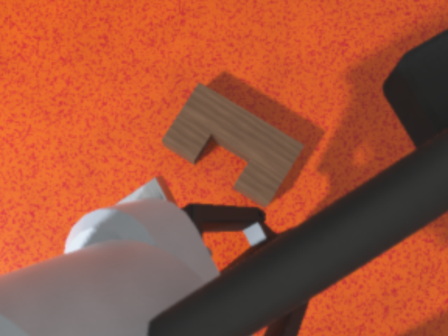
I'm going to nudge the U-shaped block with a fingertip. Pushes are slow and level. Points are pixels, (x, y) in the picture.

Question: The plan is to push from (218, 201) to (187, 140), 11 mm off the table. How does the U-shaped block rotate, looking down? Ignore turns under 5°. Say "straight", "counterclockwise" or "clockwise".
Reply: clockwise

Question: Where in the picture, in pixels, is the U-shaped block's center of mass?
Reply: (234, 142)

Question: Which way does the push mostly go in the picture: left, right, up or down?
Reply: up
